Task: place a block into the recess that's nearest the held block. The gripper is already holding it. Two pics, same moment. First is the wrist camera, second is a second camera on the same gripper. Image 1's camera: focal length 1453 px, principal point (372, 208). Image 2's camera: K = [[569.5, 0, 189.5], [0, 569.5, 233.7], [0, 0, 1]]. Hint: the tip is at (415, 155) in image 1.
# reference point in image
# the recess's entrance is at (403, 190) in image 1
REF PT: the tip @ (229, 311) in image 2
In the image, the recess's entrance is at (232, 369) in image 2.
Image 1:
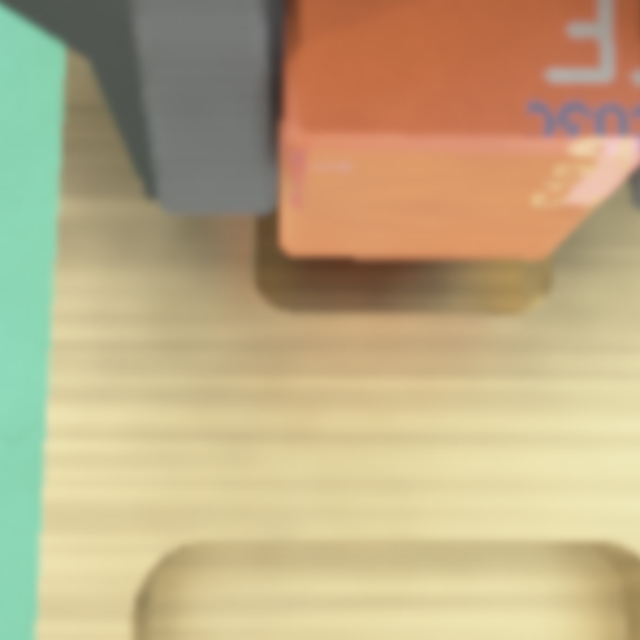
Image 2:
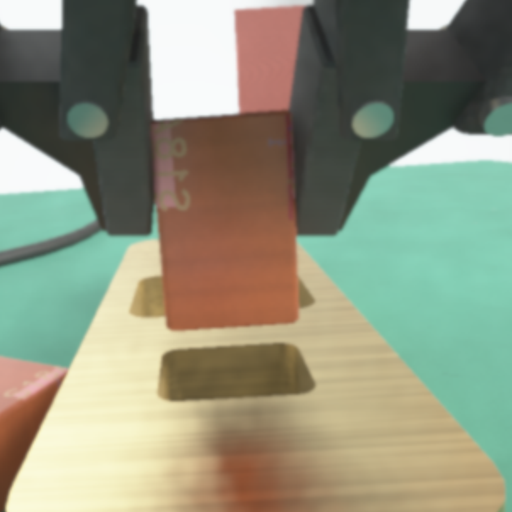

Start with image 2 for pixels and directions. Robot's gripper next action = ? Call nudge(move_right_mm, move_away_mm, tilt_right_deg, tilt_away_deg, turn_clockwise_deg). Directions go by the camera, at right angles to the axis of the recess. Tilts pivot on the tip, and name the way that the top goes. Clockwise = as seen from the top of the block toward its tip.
nudge(0.0, 0.4, 0, 0, 0)
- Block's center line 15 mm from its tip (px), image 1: (439, 92)
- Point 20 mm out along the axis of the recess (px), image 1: (429, 120)
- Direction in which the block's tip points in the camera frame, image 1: [-0.07, 0.22, 0.97]
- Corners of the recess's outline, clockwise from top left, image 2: (162, 349), (295, 341), (320, 393), (155, 403)
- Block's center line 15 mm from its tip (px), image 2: (223, 215)
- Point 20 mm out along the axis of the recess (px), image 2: (226, 245)
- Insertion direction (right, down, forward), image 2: [0.06, 0.98, 0.19]
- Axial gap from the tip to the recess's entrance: 10 mm
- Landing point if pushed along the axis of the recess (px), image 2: (232, 370)
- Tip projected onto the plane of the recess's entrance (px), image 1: (404, 186)
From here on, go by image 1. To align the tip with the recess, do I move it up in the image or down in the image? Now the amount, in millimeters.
0 mm
